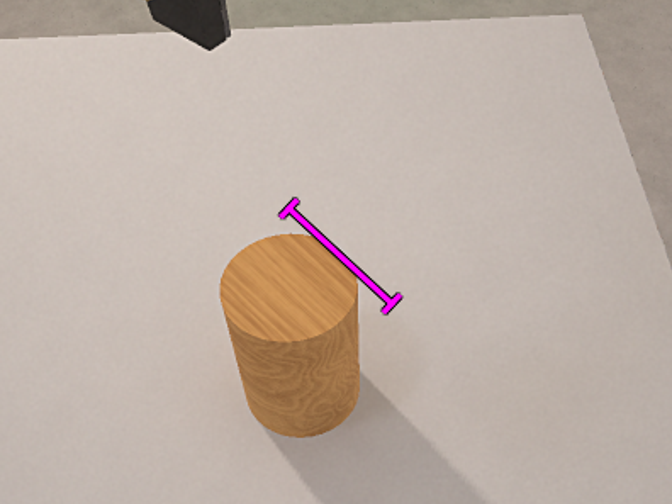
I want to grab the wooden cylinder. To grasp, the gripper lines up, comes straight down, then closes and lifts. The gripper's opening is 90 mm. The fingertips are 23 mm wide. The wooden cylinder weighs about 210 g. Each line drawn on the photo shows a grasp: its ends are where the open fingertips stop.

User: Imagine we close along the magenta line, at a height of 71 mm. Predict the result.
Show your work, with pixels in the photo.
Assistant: Open fingertips: [289, 208] and [391, 303]
Way in: clear.
The fingers overlap it by 25 mm from their tips.
They only catch its edge, so the first finger pushes it aside.
Answer: A finger catches its edge, and pushes it aside.
